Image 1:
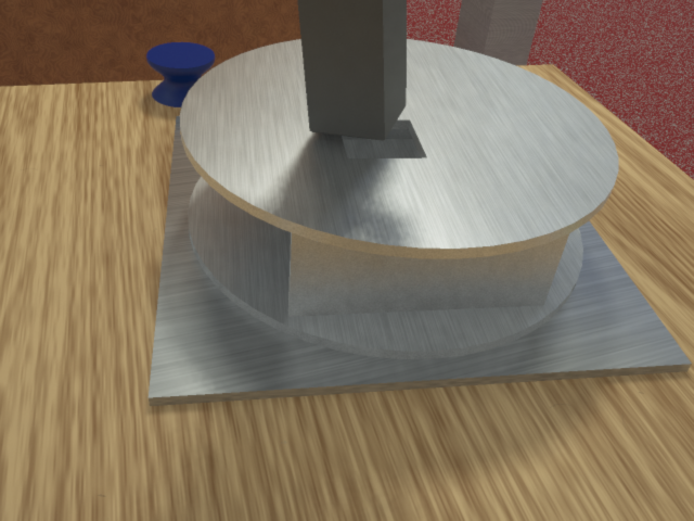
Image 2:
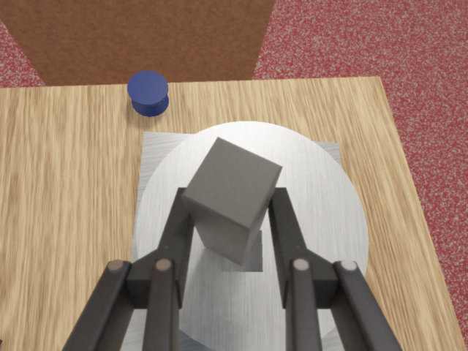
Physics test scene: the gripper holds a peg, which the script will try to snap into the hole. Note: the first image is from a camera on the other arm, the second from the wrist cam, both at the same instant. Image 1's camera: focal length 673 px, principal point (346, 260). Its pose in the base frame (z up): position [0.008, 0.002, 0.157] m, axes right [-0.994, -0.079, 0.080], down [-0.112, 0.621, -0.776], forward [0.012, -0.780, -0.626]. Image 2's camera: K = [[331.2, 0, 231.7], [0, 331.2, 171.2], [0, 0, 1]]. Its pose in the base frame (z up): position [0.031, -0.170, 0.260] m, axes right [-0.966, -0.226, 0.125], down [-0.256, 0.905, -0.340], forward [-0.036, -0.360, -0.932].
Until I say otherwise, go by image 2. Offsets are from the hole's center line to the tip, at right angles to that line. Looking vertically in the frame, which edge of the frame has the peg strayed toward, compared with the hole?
The top edge
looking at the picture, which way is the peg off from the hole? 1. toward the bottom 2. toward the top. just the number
2
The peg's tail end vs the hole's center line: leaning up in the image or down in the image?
Up
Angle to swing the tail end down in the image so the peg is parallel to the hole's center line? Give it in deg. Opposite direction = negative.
2
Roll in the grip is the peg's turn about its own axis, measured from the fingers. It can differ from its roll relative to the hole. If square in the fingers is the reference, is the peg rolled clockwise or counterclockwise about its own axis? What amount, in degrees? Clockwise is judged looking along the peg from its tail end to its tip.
Clockwise, 28 degrees
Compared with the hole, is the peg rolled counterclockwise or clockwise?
Clockwise
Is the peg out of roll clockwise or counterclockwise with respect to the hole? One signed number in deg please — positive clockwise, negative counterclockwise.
28
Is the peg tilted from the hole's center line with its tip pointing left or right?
Right
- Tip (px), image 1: (359, 120)
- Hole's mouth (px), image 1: (380, 138)
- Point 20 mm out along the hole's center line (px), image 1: (387, 82)
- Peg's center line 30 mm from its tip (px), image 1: (355, 32)
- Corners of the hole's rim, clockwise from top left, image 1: (336, 119), (410, 120), (427, 158), (348, 158)
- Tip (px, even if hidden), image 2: (232, 237)
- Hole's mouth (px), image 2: (242, 250)
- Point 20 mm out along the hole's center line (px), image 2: (247, 246)
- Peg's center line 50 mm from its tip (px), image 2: (232, 218)
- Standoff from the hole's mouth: 3.1 mm
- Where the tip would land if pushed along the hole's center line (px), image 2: (231, 238)
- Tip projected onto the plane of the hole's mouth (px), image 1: (358, 128)
